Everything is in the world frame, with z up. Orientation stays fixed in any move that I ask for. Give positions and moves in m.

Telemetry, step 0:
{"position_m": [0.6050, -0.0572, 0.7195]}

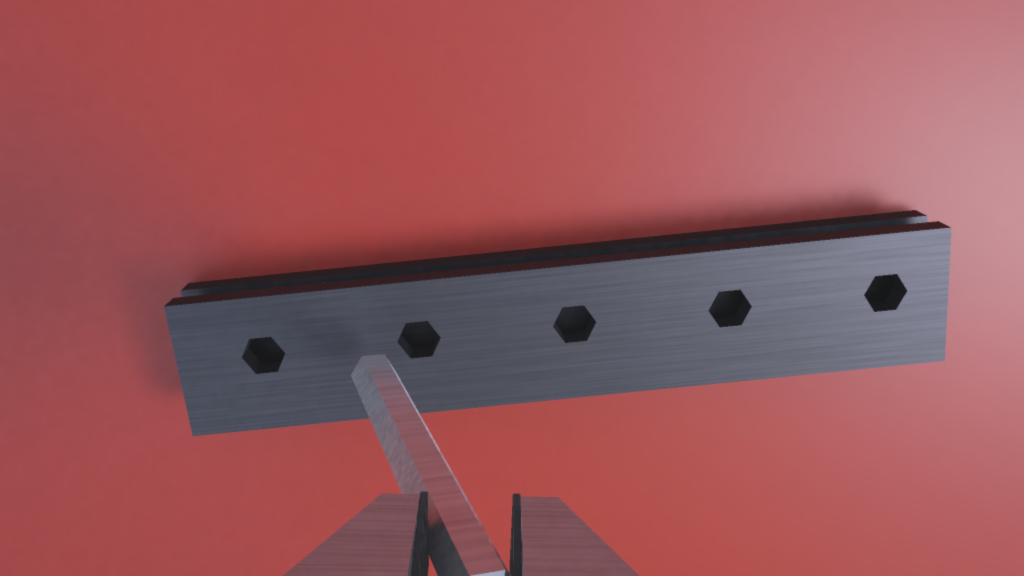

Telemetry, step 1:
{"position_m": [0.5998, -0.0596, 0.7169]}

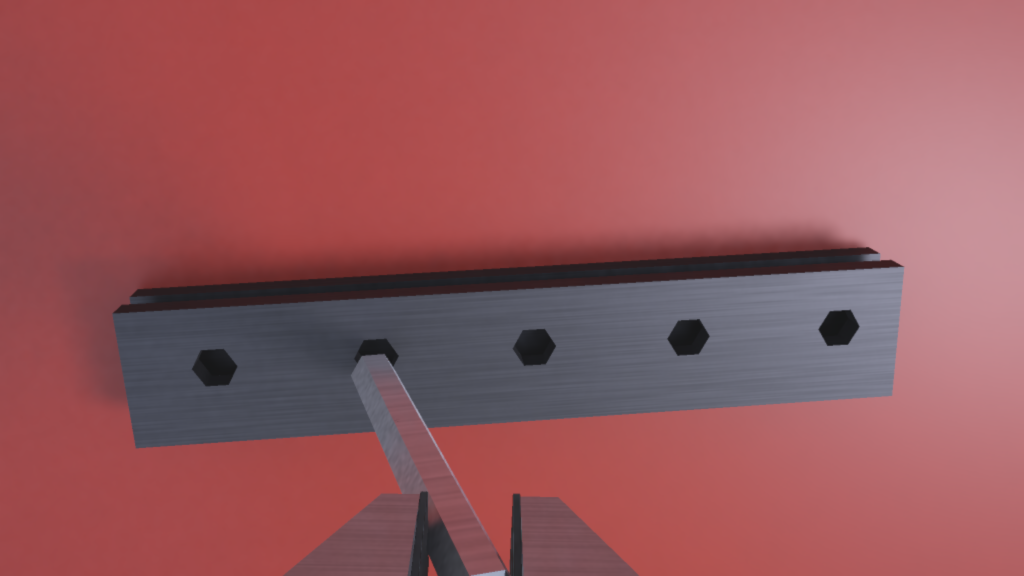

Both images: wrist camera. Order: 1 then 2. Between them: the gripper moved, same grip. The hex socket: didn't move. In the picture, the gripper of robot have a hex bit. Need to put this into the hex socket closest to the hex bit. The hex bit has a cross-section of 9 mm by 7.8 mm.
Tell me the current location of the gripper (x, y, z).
[0.5998, -0.0596, 0.7169]
